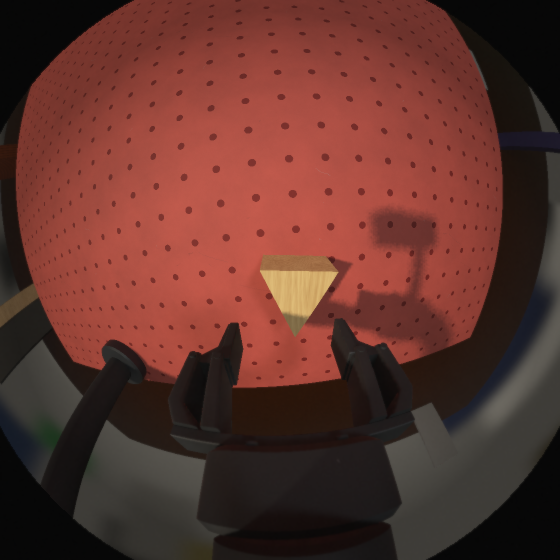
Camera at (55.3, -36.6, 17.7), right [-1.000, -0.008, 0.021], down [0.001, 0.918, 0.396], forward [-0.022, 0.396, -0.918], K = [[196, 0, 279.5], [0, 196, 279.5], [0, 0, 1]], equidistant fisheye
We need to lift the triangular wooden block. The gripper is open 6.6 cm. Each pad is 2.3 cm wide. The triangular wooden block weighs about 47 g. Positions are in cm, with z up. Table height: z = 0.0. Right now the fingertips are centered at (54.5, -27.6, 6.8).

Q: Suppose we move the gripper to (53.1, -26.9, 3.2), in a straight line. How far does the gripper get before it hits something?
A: All the way
